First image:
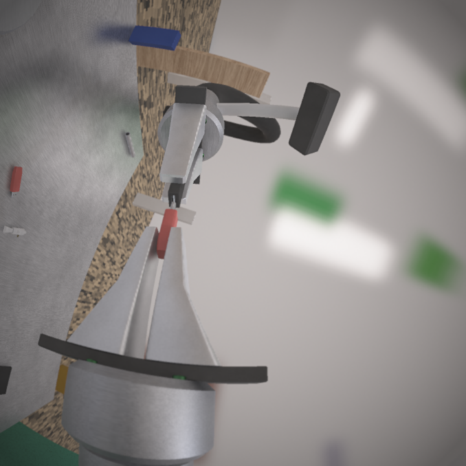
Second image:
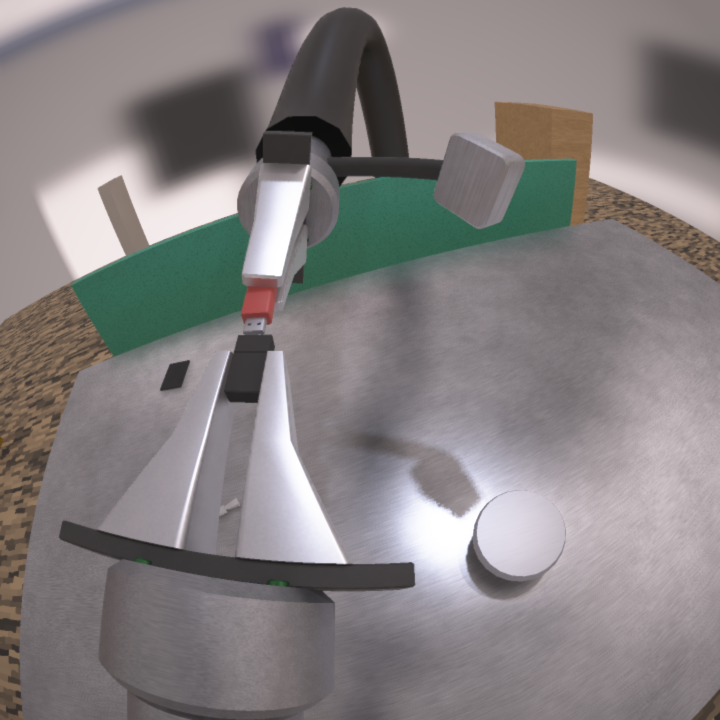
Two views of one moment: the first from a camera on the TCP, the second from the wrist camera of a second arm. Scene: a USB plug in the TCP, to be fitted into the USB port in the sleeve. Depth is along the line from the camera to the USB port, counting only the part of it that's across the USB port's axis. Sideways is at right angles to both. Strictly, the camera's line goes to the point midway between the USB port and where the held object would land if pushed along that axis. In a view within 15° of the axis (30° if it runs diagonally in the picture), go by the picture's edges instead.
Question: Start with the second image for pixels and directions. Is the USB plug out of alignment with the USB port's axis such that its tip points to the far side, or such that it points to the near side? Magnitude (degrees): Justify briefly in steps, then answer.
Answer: Tip at (253, 333)
20 mm back along its center line: (260, 296)
If it were straight, that would be at (262, 296)
The difference has a component of 0.7 px to the far side
At about 1.84 px/mm, that's 0.7 / 1.84 = 0.4 mm
Its back end leans asin(0.4 / 20) = 1° that way, so its tip points to the near side
So: Near side, 1°
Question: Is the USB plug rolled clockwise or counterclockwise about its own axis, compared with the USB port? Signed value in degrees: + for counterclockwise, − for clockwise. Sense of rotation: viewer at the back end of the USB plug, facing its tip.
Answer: -2
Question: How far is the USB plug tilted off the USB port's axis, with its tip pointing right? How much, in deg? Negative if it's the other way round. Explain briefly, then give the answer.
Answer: Tip at (253, 333)
20 mm back along its center line: (260, 296)
If it were straight, that would be at (262, 296)
The difference has a component of 1.8 px left
At about 2.48 px/mm, that's 1.8 / 2.48 = 0.7 mm
Its back end leans asin(0.7 / 20) = 2° that way, so its tip points right
So: 2
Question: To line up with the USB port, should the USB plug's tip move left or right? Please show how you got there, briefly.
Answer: Tip at (253, 333), USB port at (256, 340)
Gap along the axis ≈ 3.1 mm
Pushed straight in, it lands at (252, 339)
Its miss has a component of 4.7 px left
Scale that way ≈ 2.79 px/mm
Offset = 4.7 / 2.79 = 1.7 mm
So: Right
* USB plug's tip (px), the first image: (173, 206)
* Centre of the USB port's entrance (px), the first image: (173, 200)
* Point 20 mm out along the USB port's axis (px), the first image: (167, 226)
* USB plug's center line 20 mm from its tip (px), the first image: (167, 233)
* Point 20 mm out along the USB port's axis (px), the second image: (265, 302)
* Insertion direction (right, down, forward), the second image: [0.00, 0.78, -0.63]
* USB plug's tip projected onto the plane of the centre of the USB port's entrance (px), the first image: (174, 202)
